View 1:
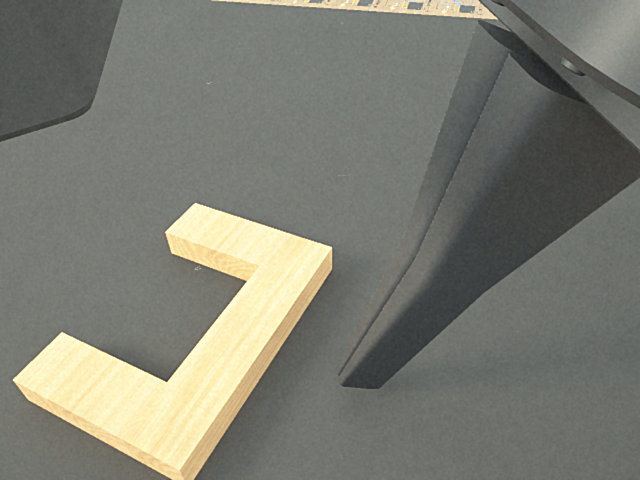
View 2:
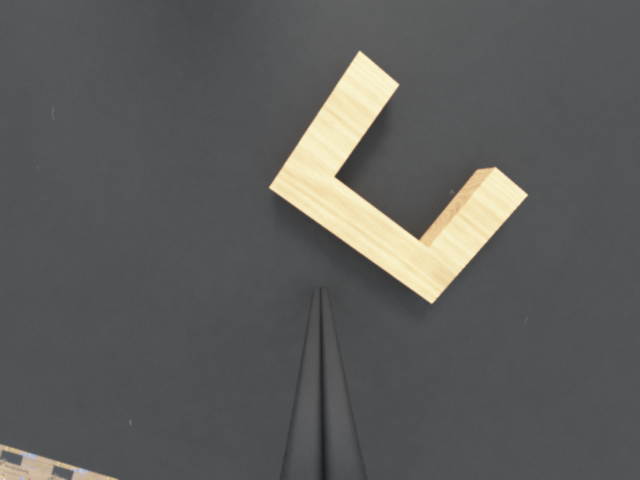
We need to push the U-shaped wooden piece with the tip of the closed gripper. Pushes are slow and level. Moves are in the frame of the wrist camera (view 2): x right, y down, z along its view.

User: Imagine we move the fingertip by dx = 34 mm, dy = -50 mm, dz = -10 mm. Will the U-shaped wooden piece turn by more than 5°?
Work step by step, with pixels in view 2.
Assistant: The push goes from [320, 294] to [387, 200].
In view 2, it goes mostly up.
The center of mass is at [386, 202].
The push's line passes through the center of mass.
Pushing up, through the center of mass, slides it with almost no turn.
Answer: No

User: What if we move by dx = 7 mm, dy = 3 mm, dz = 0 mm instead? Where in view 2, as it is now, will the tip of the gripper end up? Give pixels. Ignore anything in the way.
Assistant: [332, 299]
